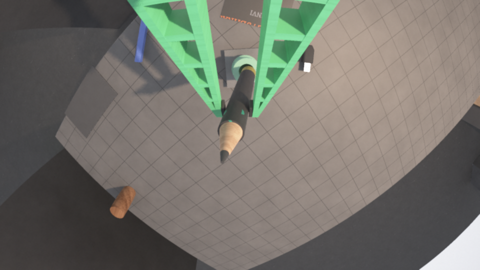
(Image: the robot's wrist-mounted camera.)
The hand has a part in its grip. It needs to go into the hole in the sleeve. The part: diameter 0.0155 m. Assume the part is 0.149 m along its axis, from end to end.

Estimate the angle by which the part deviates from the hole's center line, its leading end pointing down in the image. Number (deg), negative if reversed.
-9
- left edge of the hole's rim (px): (238, 71)

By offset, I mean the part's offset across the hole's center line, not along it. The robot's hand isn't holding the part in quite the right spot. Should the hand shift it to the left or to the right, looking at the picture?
It should shift it to the left.

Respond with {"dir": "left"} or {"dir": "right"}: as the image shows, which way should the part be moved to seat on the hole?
{"dir": "left"}
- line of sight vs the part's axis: 16°
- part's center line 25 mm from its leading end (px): (246, 79)
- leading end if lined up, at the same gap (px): (246, 72)
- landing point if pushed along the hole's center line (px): (248, 72)

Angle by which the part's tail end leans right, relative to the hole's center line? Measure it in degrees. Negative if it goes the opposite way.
-8

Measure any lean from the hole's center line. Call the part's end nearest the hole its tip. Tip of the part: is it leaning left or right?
Right.
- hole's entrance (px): (246, 71)
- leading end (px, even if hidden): (248, 72)
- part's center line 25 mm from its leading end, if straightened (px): (250, 75)
